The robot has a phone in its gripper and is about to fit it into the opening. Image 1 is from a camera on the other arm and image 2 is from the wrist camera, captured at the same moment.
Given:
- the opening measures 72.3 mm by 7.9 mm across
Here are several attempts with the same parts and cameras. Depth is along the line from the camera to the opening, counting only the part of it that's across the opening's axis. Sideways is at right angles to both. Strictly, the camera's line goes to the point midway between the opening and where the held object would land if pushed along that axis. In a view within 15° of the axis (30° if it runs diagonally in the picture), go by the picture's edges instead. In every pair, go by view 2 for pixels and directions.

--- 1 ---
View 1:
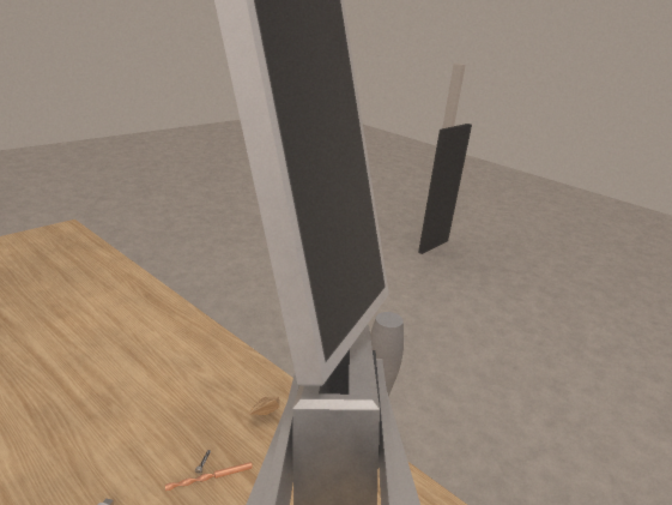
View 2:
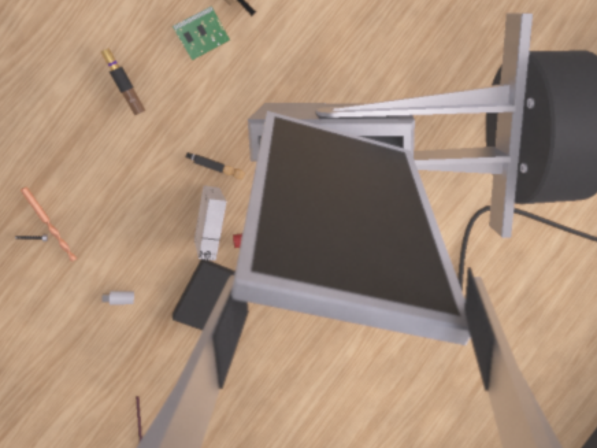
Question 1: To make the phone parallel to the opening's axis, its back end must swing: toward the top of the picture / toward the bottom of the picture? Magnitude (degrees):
10.3 degrees up
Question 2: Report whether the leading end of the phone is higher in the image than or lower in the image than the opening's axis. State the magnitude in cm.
0.49 cm higher
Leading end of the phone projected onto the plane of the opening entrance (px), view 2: [339, 133]
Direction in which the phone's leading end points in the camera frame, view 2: [-0.07, -0.50, 0.86]

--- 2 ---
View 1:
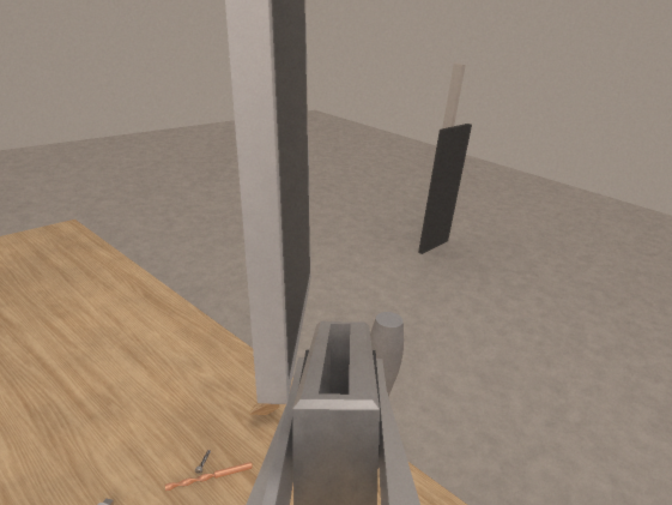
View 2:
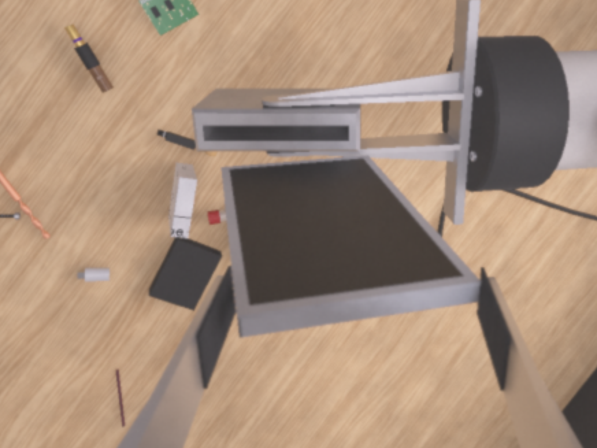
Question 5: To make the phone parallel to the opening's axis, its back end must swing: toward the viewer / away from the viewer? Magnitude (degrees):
6.9 degrees away
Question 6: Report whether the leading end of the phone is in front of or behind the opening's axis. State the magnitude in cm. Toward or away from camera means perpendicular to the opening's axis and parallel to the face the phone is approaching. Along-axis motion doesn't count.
0.83 cm behind
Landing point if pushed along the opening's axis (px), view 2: [299, 160]
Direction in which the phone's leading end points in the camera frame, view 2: [-0.25, -0.38, 0.89]

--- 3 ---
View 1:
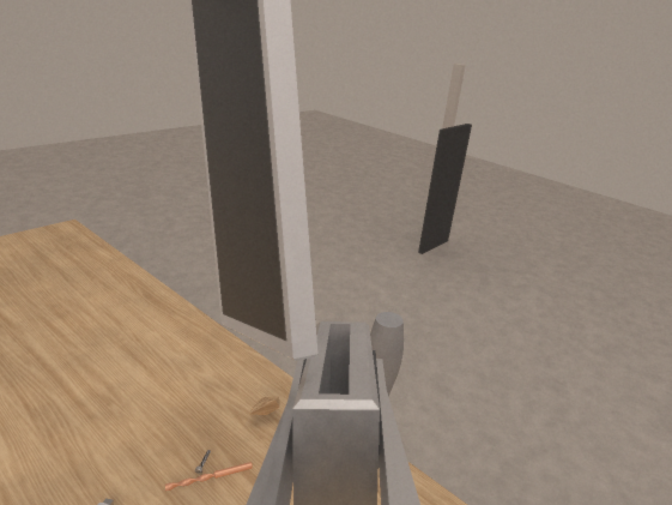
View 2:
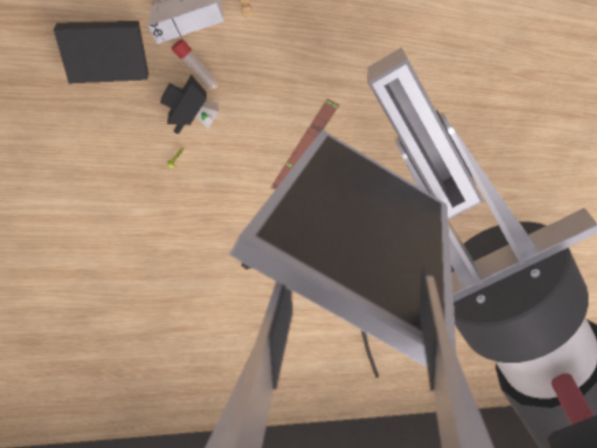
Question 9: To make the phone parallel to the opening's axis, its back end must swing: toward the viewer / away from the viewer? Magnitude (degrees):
2.2 degrees away
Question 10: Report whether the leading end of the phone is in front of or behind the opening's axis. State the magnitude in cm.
0.79 cm behind
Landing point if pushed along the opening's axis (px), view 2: [381, 170]
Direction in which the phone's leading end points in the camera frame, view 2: [0.12, -0.36, 0.92]

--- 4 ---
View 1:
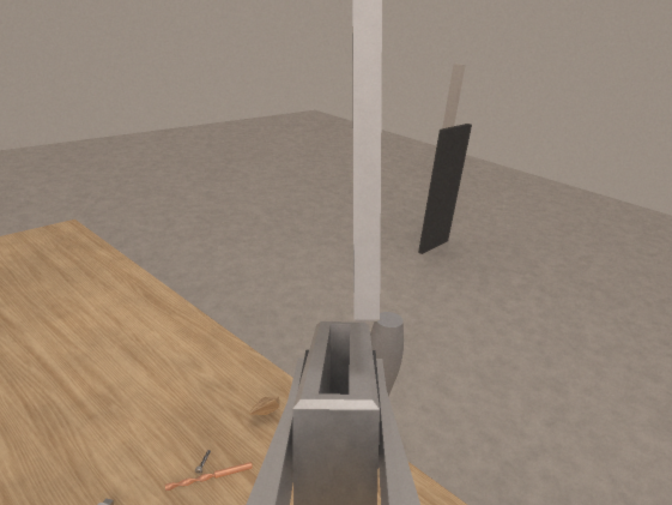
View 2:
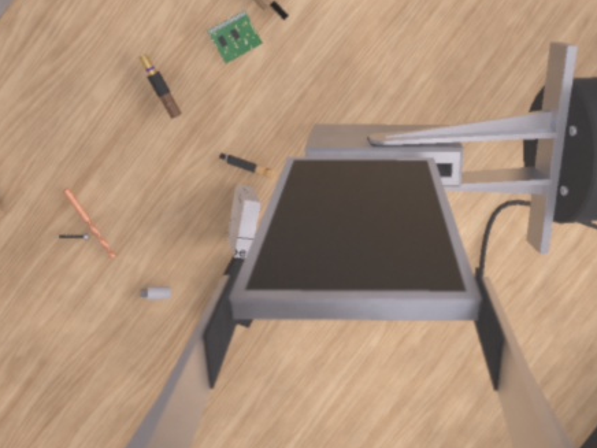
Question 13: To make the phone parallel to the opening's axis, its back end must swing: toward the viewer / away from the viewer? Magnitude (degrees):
1.0 degrees toward
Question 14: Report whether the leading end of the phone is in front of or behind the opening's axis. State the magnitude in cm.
0.87 cm in front
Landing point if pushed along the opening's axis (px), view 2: [361, 153]
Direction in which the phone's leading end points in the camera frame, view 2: [0.01, -0.40, 0.92]

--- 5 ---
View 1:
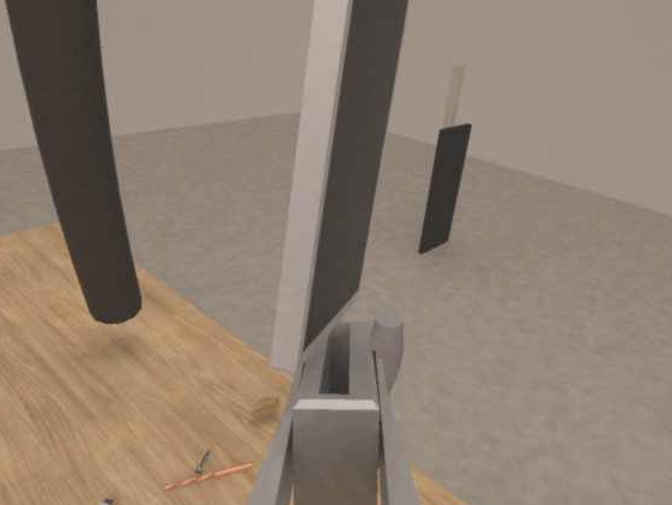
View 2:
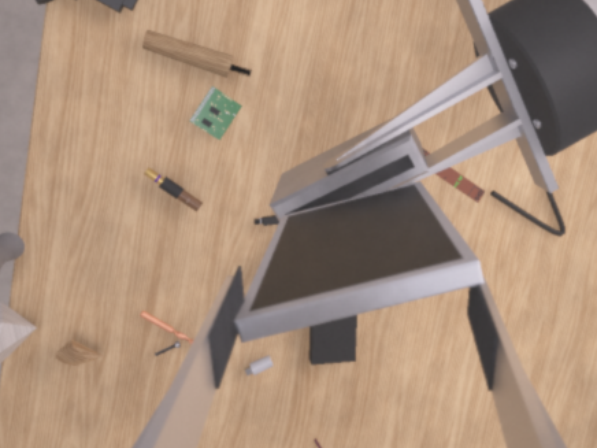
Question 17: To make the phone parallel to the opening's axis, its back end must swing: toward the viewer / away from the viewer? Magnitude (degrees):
10.7 degrees away
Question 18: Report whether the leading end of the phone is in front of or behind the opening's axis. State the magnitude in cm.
0.40 cm behind
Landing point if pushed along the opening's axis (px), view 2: [353, 198]
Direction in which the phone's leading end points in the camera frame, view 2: [-0.03, -0.22, 0.97]

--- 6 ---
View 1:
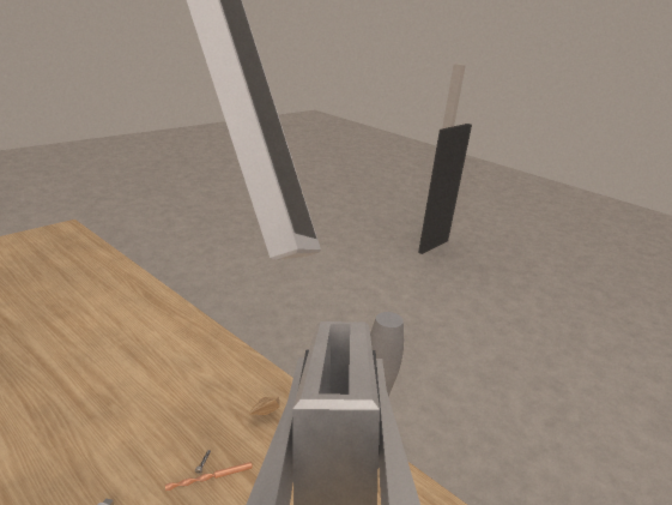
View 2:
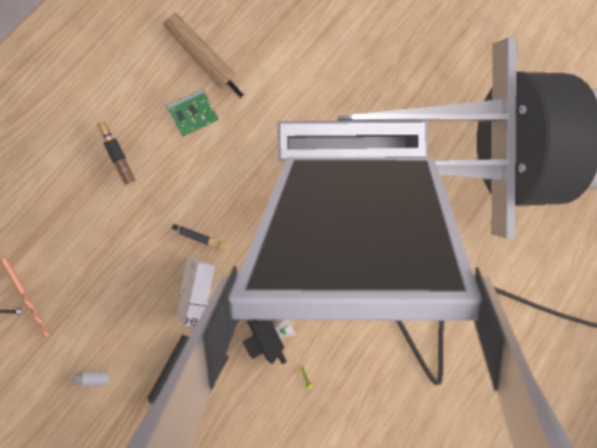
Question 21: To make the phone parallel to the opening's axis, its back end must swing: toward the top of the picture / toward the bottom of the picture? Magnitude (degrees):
18.3 degrees up
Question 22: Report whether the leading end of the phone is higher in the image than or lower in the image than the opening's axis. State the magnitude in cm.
1.16 cm lower
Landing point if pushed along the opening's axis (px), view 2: [355, 163]
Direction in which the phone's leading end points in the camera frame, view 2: [0.01, -0.40, 0.92]
